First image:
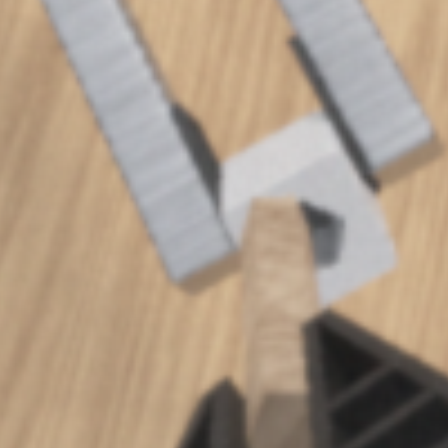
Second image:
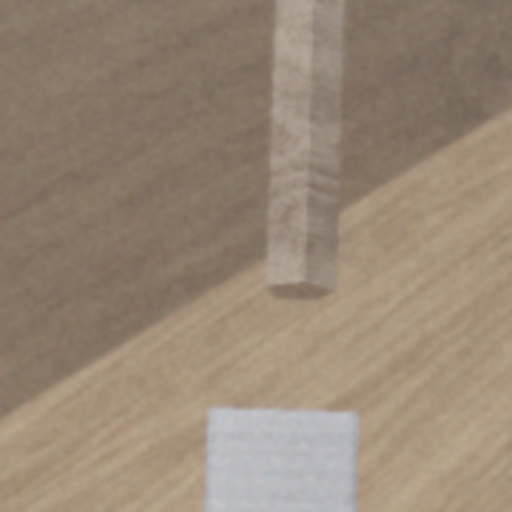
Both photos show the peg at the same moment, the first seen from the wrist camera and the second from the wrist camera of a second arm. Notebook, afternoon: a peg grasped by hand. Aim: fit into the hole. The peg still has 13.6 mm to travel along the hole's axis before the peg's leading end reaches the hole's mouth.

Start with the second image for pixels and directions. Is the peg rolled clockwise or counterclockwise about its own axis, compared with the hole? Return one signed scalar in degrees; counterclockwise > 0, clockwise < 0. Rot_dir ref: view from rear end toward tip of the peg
26
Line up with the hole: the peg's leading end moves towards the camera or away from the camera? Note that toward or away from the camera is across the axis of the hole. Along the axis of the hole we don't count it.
away
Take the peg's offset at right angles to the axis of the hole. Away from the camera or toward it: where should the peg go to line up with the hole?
Away from it
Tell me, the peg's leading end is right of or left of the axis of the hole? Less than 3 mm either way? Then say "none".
none
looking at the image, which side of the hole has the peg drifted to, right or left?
right
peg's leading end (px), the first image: [274, 225]
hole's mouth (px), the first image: [310, 239]
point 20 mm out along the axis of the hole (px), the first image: [319, 292]
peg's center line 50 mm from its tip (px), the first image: [290, 387]
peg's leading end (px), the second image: [299, 291]
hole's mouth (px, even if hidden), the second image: [283, 424]
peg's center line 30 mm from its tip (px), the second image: [307, 41]
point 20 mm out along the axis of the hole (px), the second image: [287, 254]
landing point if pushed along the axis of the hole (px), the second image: [296, 412]
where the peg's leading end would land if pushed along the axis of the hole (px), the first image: [270, 193]
